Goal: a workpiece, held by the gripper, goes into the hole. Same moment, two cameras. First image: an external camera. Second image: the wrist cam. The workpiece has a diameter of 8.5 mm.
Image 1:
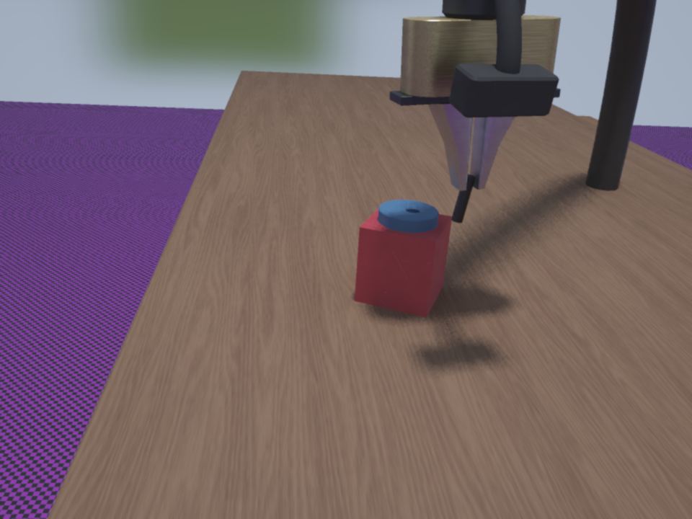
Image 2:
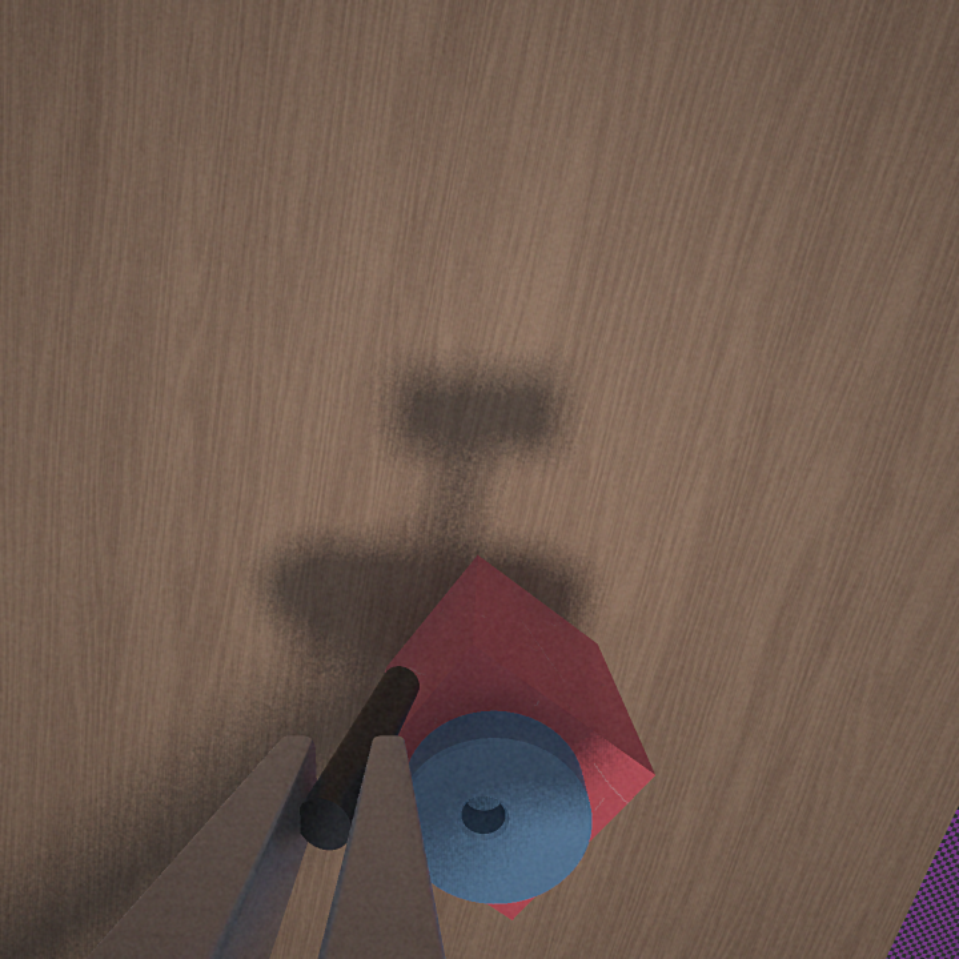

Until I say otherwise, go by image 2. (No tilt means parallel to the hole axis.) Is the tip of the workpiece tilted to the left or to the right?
The tip is tilted to the right.
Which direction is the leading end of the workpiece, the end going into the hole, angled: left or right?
right
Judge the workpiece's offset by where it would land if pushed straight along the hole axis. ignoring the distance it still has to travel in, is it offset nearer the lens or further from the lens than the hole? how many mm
nearer the lens, 37.2 mm
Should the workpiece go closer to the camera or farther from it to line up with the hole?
Farther
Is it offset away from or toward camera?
Toward
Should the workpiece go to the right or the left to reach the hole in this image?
The right
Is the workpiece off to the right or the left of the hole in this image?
The left
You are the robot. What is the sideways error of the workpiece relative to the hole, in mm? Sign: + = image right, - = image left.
-22.5 mm
